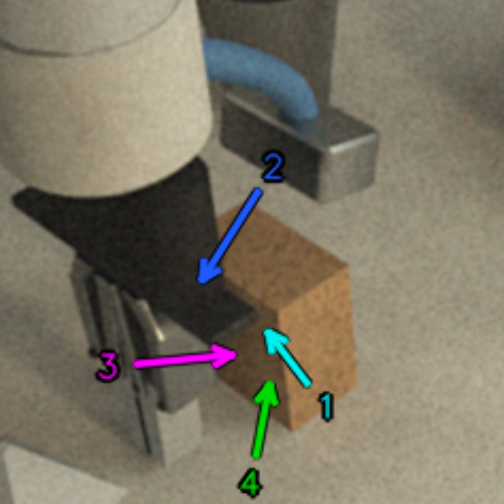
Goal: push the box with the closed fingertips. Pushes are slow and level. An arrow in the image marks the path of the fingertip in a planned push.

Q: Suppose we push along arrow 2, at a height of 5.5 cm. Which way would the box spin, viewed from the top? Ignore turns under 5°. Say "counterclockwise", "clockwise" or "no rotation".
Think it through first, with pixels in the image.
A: The push goes from (258, 191) to (202, 279).
In the image, it goes mostly down.
The center of mass is at (269, 316). Projected to the push's height, it's at (264, 278).
The push's line passes left of the center of mass.
Pushing down, left of the center of mass, turns it counterclockwise.
Answer: counterclockwise
